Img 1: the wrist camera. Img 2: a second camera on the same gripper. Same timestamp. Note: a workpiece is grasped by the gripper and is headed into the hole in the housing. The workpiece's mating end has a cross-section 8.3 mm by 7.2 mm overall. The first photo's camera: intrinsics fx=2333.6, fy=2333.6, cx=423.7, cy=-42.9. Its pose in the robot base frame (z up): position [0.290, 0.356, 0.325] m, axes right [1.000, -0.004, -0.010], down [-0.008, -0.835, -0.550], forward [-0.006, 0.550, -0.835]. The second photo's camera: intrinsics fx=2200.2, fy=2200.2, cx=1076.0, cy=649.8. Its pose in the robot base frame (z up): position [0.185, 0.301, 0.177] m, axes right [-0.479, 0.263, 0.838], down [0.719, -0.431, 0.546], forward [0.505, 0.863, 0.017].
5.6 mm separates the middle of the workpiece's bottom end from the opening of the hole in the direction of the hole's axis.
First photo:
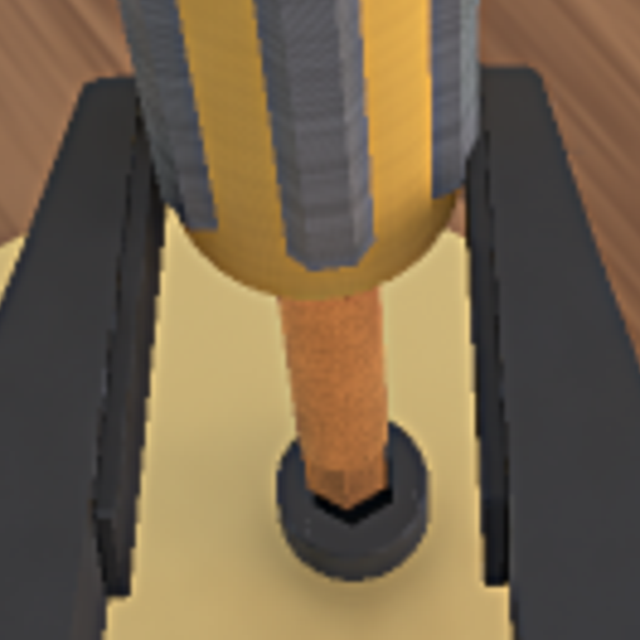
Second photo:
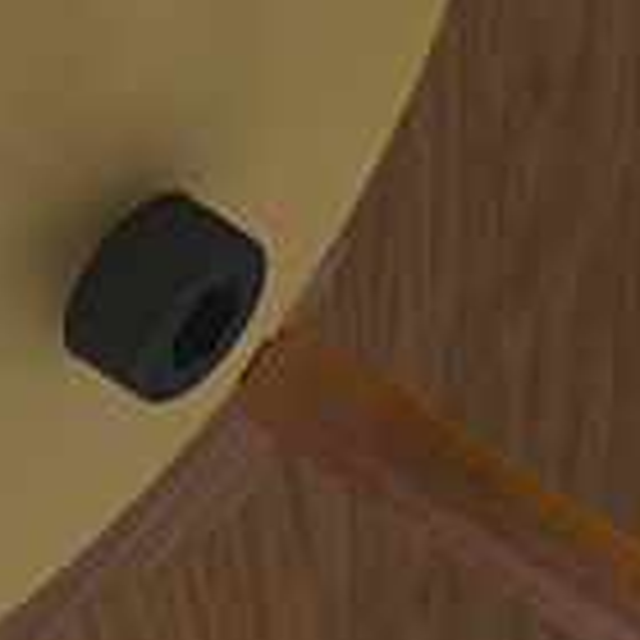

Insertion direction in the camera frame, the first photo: [0.01, 0.55, 0.84]
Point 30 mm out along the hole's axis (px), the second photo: (543, 543)
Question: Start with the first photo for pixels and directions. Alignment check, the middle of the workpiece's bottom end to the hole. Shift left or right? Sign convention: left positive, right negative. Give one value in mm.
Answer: -0.3
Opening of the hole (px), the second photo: (206, 324)
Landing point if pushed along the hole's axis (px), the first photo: (349, 489)
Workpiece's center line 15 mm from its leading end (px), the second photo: (435, 475)
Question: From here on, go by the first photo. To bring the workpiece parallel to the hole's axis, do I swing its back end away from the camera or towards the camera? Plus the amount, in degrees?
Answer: 0°
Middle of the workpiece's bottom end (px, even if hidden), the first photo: (346, 468)
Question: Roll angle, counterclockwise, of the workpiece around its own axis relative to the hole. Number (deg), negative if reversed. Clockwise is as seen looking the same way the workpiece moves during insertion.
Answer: 0
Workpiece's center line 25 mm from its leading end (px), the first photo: (335, 359)
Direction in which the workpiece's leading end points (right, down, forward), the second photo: [-0.84, -0.55, -0.02]
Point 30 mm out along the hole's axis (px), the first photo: (339, 354)
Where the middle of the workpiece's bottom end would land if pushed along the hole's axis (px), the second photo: (202, 323)
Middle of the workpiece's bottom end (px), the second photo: (265, 365)
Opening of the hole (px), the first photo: (352, 482)
